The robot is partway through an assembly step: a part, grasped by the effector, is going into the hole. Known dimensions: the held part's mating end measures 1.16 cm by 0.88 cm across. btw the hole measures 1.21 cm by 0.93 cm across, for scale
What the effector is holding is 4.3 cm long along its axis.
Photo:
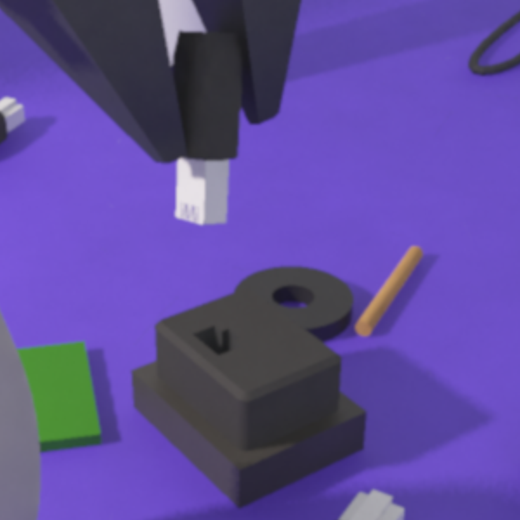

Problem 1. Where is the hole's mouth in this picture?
(216, 340)

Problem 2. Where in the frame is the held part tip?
(200, 220)

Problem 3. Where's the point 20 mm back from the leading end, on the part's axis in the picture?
(204, 135)

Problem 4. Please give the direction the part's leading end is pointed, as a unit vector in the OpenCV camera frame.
[-0.05, 0.96, 0.27]

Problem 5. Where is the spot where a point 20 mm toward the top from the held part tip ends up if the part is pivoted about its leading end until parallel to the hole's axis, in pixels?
(199, 142)

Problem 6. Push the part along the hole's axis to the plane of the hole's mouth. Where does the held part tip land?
(203, 345)

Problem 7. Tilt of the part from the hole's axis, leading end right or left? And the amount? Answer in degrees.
3 degrees left

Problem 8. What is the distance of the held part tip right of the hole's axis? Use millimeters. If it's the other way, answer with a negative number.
-3

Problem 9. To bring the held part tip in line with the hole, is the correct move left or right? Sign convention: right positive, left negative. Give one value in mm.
+3

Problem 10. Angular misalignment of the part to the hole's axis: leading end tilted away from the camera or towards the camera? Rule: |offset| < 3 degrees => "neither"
Towards

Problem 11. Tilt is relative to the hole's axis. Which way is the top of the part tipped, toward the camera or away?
away
